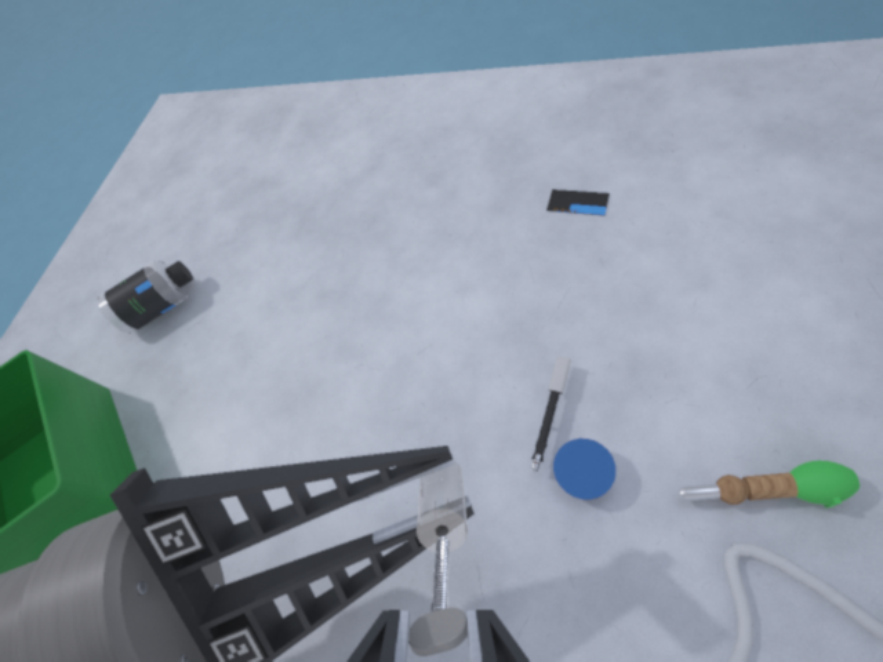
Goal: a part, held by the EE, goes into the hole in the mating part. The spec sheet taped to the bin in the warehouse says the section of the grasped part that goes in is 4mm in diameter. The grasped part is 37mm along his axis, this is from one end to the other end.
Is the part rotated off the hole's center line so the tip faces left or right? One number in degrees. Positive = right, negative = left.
2.7
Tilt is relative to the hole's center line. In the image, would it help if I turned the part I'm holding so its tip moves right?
No
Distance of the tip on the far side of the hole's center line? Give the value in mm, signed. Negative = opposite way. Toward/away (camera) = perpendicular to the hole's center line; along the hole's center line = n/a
-17.4
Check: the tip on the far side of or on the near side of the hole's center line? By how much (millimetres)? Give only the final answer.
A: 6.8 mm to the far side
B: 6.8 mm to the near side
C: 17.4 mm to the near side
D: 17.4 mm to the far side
C
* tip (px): [443, 542]
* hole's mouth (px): [442, 531]
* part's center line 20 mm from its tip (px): [440, 593]
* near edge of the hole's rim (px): [442, 525]
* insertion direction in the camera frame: [-0.01, -0.24, 0.97]
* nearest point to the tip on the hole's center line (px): [442, 593]
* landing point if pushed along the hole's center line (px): [442, 487]
